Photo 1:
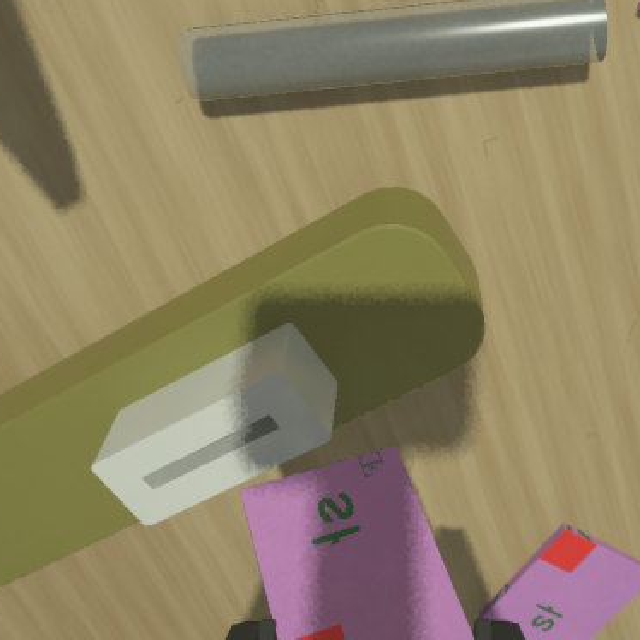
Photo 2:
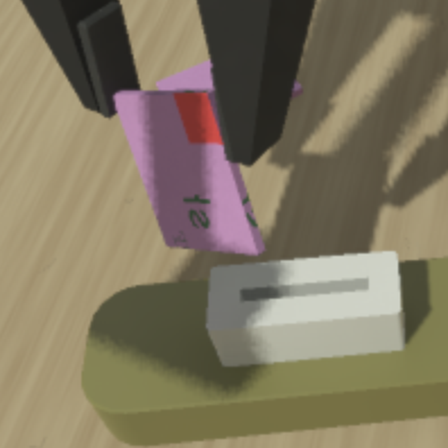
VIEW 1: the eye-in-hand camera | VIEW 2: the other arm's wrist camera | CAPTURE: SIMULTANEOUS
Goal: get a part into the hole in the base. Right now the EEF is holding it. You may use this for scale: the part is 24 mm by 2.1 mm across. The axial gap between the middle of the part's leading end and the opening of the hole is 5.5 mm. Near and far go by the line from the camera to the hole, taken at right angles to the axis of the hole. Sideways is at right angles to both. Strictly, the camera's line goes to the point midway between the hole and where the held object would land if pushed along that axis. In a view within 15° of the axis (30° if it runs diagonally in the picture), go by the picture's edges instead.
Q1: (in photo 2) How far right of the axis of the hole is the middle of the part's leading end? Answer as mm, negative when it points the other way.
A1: -13.7
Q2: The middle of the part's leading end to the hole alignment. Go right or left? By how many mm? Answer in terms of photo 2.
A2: Right, 13.7 mm
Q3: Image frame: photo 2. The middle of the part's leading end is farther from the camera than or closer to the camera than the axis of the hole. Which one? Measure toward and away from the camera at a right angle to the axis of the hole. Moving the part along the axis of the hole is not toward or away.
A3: Farther
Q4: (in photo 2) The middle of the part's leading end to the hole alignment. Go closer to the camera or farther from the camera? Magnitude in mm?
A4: Closer, 11.7 mm
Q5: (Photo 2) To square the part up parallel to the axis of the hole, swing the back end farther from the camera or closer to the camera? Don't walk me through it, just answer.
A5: Closer
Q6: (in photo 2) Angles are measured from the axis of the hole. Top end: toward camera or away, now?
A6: away
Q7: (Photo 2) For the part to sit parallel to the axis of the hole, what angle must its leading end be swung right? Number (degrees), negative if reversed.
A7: -0.1
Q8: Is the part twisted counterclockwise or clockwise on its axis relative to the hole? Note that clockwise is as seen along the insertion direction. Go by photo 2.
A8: Clockwise
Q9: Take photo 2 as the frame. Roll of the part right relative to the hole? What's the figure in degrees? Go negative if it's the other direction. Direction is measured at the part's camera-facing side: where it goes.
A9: -31.6
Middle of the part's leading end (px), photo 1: (320, 469)
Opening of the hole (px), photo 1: (209, 453)
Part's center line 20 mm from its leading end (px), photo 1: (362, 599)
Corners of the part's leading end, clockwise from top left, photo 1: (240, 488), (395, 444), (394, 451), (240, 495)
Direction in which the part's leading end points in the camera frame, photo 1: [-0.33, -0.68, 0.65]
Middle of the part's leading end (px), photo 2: (214, 248)
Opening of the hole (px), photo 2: (304, 289)
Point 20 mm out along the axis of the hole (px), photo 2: (287, 226)
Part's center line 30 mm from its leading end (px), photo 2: (165, 102)
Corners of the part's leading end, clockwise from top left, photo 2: (166, 247), (174, 242), (265, 250), (258, 255)
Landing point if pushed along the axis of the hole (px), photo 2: (220, 265)
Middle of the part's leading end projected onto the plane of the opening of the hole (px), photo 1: (323, 445)
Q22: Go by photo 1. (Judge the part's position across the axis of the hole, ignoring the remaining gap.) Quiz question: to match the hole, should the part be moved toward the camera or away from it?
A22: Away from it
